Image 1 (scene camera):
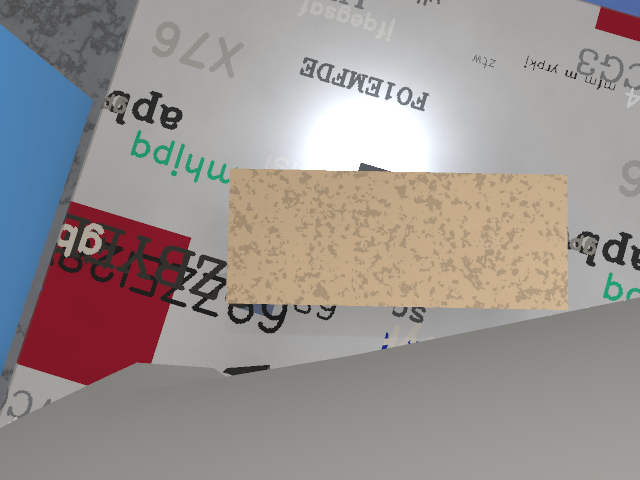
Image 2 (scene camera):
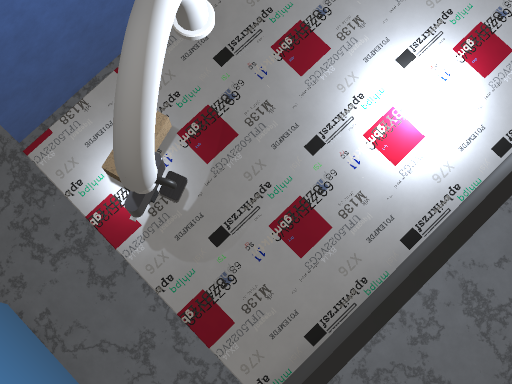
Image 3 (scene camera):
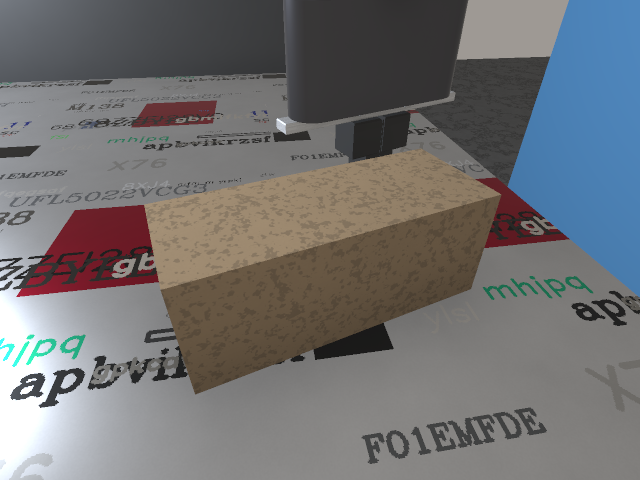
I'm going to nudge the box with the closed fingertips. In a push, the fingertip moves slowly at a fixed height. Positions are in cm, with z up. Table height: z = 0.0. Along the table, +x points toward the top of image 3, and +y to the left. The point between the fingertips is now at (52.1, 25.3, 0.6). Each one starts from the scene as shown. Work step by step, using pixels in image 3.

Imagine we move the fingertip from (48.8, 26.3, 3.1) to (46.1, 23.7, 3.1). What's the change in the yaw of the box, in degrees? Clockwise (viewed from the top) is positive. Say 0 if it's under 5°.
Center of mass: (326, 251)
Path: (358, 189) to (408, 212)
Looking along the push, its line passes 5.7 cm left of the center of mass.
Pushing on the left turns it clockwise.
Answer: 19

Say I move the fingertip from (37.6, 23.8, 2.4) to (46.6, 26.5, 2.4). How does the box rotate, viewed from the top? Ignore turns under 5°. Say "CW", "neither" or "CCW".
Center of mass: (326, 251)
Path: (445, 344) to (357, 217)
Looking along the push, its line passes 2.9 cm right of the center of mass.
Pushing on the right turns it counterclockwise.
Answer: CCW

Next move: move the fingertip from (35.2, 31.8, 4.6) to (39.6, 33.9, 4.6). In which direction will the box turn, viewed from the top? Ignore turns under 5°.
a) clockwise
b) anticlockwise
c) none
Center of mass: (326, 251)
Path: (213, 361) to (186, 265)
Looking along the push, its line passes 6.4 cm left of the center of mass.
Pushing on the left turns it clockwise.
Answer: a

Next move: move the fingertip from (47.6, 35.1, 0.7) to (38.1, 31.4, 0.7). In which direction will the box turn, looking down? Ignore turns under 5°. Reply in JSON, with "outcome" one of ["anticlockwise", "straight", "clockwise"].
Center of mass: (326, 251)
Path: (216, 232) to (253, 359)
Looking along the push, its line passes 4.5 cm right of the center of mass.
Pushing on the right turns it counterclockwise.
Answer: {"outcome": "anticlockwise"}
